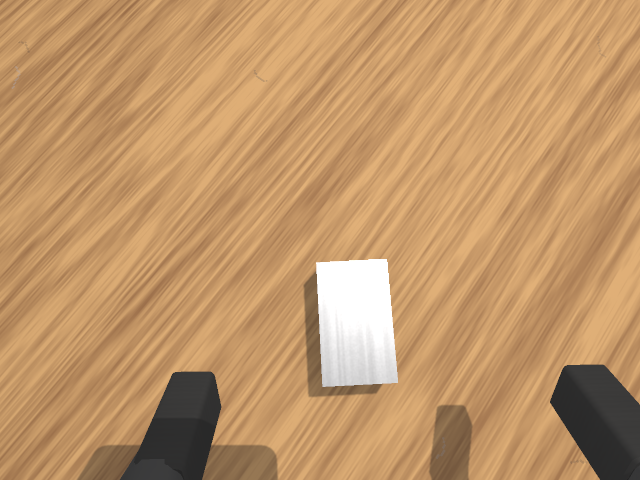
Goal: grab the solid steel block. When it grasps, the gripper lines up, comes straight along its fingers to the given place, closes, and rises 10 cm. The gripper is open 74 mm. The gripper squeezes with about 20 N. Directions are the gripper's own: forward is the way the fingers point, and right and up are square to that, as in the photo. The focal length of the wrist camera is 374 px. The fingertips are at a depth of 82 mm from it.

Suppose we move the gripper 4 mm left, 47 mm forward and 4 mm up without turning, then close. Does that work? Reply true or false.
true

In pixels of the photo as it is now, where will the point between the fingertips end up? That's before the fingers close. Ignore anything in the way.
(352, 261)
